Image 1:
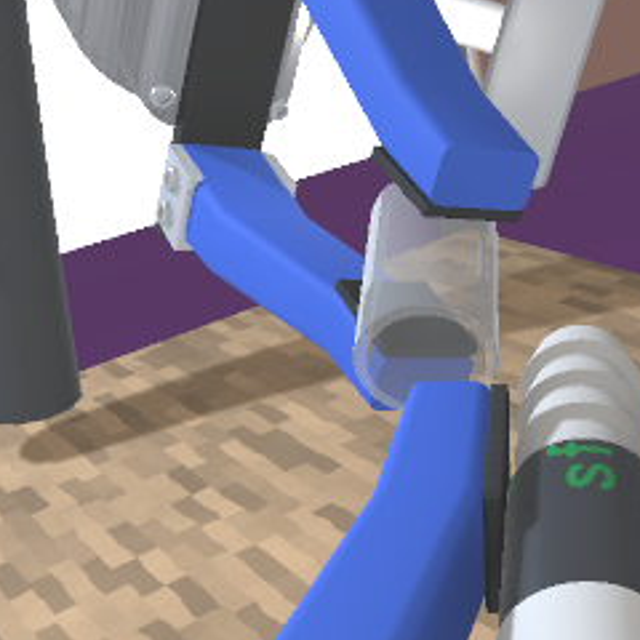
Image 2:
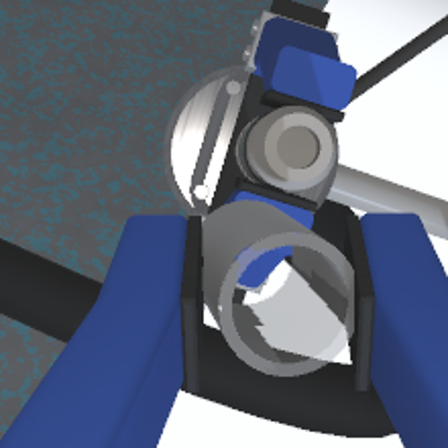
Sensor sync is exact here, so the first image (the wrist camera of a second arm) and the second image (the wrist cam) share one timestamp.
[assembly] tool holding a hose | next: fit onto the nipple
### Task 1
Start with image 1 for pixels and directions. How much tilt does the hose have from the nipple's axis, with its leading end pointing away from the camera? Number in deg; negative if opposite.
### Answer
8.0

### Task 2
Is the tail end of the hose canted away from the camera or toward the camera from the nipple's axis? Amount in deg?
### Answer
8.0° toward

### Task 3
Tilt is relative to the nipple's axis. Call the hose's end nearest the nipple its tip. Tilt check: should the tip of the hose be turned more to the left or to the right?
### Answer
left

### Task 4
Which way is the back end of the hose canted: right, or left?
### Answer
It's canted left.

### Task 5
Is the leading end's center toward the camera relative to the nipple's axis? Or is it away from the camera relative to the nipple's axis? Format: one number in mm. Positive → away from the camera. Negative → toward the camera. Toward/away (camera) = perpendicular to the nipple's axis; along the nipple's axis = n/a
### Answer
5.8

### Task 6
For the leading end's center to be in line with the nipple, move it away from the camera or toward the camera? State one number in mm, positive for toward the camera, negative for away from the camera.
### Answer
5.8
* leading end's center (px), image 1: [426, 362]
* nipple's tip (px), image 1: [580, 365]
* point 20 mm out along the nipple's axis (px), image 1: [579, 293]
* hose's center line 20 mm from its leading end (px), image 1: [430, 277]
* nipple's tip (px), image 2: [298, 147]
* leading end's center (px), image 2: [246, 257]
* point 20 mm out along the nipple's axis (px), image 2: [312, 145]
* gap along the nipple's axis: 7.0 mm
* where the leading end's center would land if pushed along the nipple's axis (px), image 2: [244, 253]
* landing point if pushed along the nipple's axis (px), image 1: [420, 389]
